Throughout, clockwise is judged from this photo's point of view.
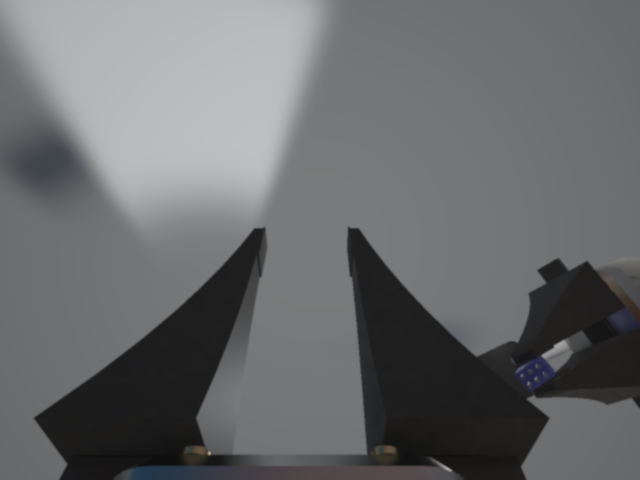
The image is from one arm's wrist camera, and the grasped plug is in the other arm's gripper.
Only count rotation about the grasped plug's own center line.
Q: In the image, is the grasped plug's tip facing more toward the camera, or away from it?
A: toward
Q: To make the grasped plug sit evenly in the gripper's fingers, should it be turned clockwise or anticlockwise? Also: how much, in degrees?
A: 9.4° clockwise
